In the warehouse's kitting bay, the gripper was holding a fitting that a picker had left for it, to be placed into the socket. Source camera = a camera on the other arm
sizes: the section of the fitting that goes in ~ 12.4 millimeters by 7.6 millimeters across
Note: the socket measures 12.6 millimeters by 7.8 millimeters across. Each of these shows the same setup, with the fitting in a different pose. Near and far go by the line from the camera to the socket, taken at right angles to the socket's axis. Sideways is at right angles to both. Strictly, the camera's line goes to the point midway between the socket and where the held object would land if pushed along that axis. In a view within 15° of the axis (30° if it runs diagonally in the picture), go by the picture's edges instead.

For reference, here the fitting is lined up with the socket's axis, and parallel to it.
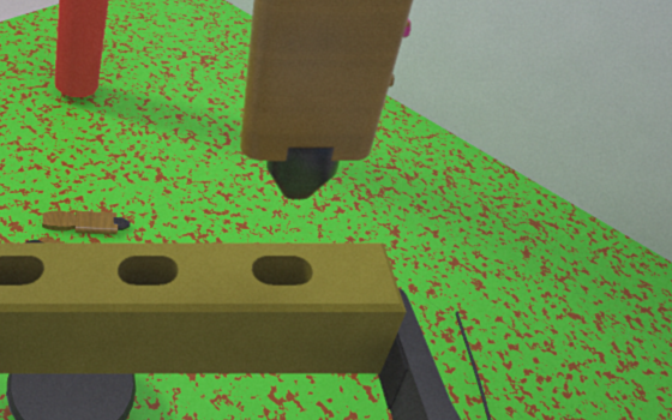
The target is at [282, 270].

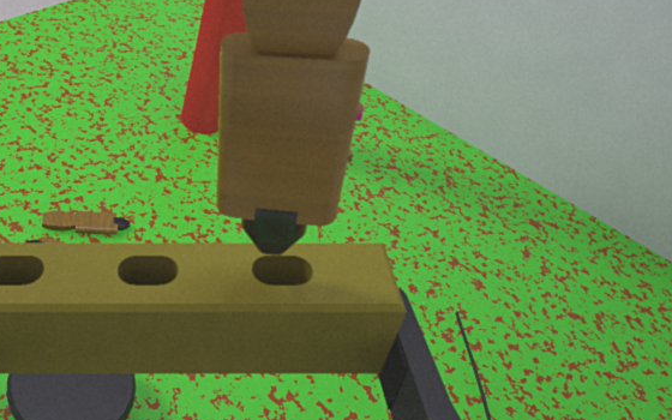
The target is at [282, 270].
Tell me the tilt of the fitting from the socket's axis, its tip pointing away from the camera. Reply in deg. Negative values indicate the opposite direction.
-2
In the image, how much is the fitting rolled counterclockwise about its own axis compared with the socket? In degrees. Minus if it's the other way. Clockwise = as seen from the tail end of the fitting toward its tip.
-9
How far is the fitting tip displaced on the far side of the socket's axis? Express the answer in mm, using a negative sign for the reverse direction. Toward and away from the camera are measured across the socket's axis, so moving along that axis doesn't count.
-1.4
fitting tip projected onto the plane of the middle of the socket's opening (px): [267, 272]

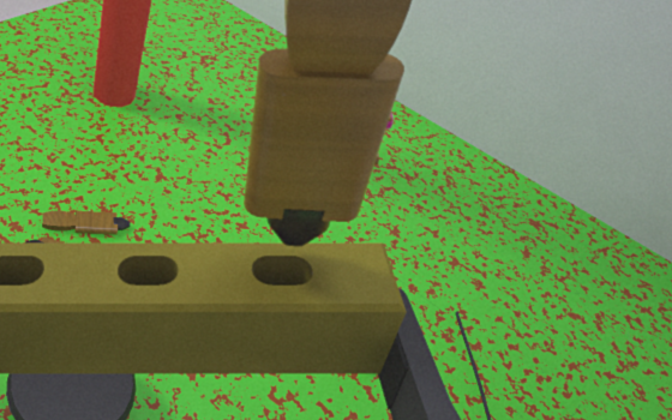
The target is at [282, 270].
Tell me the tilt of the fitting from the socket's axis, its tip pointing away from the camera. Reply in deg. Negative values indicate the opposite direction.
+4
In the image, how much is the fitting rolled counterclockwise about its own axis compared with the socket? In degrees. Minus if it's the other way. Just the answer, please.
-4
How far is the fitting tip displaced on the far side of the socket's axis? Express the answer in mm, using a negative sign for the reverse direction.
+4.9
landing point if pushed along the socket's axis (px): [291, 253]

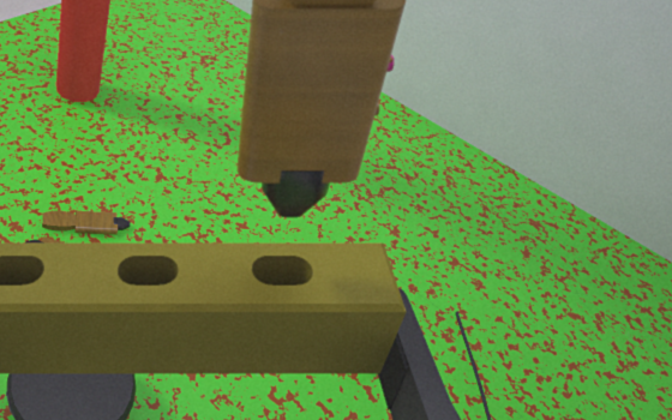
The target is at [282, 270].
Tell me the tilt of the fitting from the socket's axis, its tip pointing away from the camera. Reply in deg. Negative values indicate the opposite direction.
0
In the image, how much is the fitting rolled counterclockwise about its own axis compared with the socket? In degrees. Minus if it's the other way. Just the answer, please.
0
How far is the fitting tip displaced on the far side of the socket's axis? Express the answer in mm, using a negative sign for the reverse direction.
+2.9
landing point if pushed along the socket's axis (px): [281, 259]

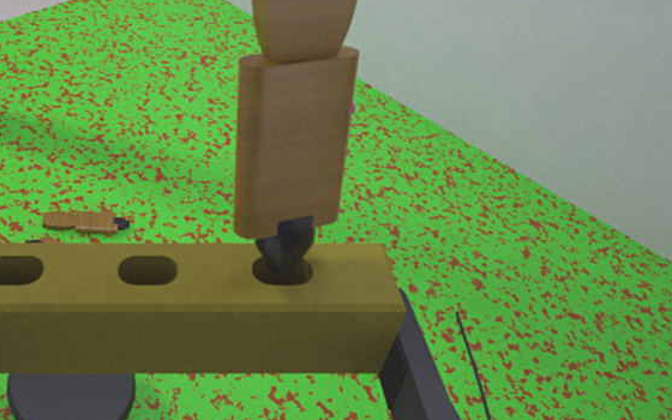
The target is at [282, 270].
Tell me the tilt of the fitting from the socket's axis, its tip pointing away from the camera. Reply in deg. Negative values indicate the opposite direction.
-14
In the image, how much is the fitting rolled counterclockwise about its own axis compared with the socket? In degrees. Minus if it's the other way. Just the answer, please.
+18
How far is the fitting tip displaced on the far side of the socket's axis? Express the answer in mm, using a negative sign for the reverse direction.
0.0
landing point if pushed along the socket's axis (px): [281, 269]

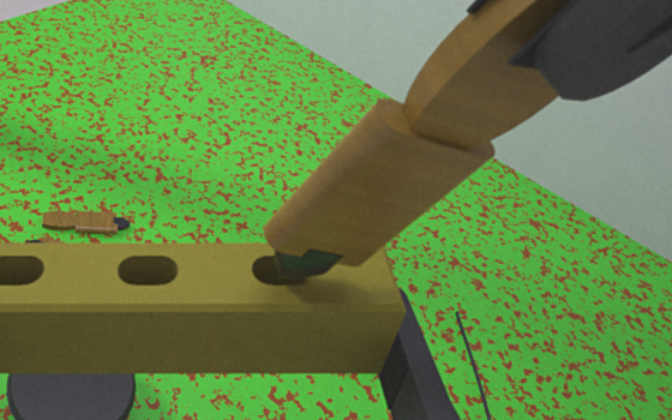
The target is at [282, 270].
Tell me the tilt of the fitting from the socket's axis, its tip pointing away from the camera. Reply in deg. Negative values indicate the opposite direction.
+1
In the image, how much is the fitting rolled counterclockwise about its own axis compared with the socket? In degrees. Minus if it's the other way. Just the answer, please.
+4
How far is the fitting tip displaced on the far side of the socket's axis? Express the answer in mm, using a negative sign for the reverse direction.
-2.1
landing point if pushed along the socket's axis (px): [283, 278]

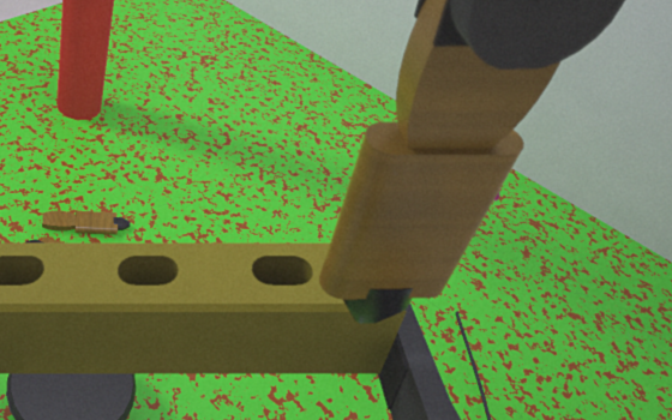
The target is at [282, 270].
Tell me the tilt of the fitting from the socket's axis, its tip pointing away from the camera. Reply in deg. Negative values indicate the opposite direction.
+1
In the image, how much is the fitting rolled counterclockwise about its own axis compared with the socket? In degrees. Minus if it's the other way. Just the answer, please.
+2
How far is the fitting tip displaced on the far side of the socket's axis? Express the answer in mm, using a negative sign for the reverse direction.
-6.3
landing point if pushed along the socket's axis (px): [364, 321]

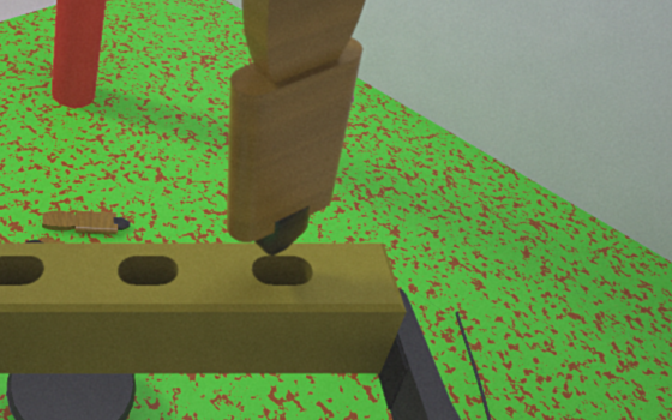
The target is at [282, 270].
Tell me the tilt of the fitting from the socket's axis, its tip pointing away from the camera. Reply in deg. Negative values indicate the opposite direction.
+4
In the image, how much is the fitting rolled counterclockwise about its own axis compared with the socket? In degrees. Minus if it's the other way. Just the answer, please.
+28
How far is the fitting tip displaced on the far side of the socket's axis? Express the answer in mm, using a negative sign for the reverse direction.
+0.1
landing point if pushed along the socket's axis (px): [272, 267]
